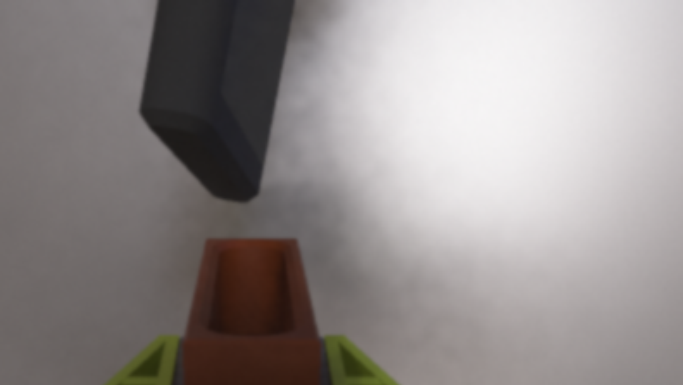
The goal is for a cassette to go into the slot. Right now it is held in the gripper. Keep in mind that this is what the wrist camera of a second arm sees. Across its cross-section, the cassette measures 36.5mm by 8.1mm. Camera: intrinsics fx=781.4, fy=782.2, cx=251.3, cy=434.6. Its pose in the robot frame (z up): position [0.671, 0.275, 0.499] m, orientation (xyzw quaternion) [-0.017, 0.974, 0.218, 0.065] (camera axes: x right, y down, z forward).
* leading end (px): [206, 170]
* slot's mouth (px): [251, 278]
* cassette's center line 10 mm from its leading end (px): [220, 89]
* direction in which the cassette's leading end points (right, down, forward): [-0.19, 0.98, 0.10]
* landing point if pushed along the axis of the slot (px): [208, 252]

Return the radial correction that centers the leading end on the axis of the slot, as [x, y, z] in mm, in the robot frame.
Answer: [-7.3, 0.4, 11.4]

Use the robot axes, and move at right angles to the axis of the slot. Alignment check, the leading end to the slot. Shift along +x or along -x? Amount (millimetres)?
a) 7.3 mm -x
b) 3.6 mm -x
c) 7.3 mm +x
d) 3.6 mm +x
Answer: a

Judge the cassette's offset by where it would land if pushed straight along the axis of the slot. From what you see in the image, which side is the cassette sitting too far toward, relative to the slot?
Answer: The left

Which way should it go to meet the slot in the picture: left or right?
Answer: Right

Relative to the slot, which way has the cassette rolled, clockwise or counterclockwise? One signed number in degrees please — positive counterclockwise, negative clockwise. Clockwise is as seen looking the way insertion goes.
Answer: -12

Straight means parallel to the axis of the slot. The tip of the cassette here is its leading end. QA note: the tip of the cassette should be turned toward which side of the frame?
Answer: Right

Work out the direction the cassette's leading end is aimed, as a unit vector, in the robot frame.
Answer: [0.14, 0.93, 0.35]

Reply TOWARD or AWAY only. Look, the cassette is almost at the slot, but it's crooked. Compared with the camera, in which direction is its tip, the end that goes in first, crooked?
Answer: TOWARD

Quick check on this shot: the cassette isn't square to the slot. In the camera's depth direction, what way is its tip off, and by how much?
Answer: Toward the camera, 21°

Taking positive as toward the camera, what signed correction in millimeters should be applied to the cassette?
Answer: +12.5 mm

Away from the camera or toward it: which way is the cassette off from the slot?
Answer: away
